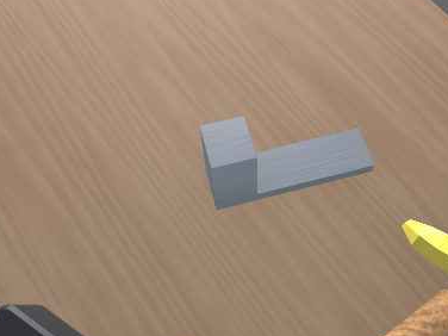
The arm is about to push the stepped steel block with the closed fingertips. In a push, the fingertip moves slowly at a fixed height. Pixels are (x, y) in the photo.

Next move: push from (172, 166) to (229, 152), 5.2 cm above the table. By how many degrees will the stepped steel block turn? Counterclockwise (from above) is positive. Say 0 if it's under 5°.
0

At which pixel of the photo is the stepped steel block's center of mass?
(254, 164)
